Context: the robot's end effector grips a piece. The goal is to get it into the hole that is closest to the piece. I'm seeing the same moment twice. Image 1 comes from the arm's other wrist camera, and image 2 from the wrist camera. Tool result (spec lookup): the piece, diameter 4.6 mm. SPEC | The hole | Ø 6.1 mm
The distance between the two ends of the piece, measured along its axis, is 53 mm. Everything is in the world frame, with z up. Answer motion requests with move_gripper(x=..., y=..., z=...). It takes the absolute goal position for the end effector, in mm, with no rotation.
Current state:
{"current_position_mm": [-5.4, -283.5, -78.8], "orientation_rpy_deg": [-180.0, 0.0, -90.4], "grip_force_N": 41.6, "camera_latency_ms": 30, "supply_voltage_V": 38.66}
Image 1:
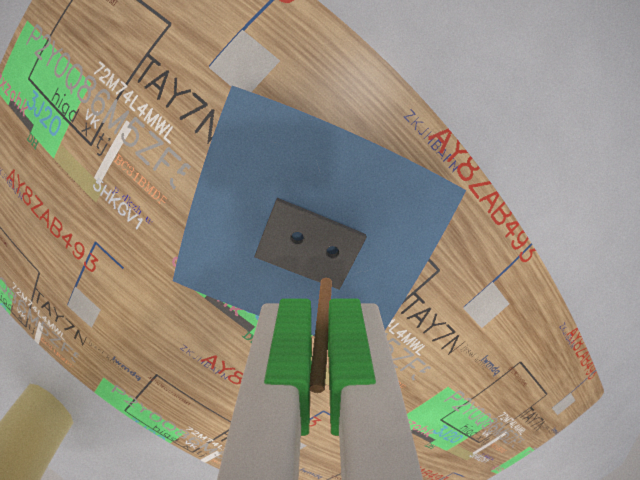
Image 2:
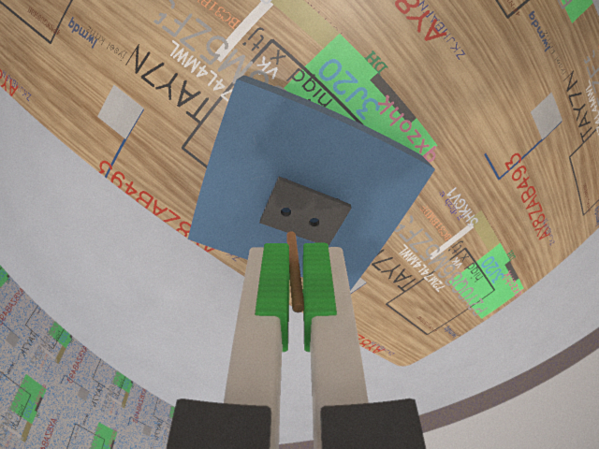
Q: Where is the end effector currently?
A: [-5.4, -283.5, -78.8]
